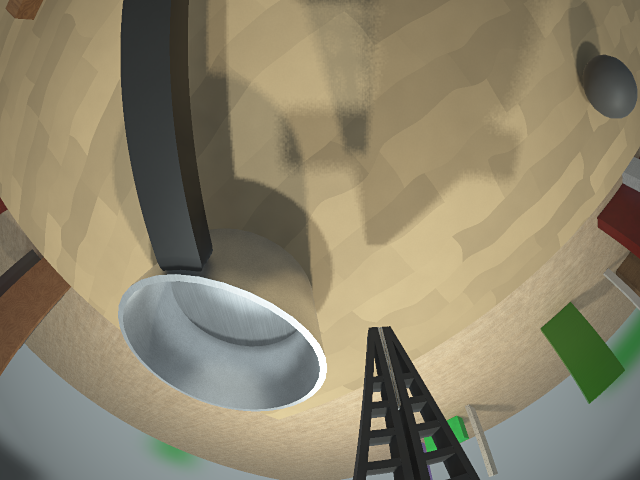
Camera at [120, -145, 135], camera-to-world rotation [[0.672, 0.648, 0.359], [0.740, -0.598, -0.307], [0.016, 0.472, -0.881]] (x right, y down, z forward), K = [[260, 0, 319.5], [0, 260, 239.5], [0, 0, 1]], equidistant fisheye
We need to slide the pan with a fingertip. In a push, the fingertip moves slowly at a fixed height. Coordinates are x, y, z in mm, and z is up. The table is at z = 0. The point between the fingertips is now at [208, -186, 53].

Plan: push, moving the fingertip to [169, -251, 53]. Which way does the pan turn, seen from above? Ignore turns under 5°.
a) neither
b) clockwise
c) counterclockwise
a

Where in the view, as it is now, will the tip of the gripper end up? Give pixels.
[230, 348]

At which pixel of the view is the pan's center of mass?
[225, 310]

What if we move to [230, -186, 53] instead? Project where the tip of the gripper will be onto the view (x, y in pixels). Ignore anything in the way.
[401, 348]

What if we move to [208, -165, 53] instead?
[415, 307]
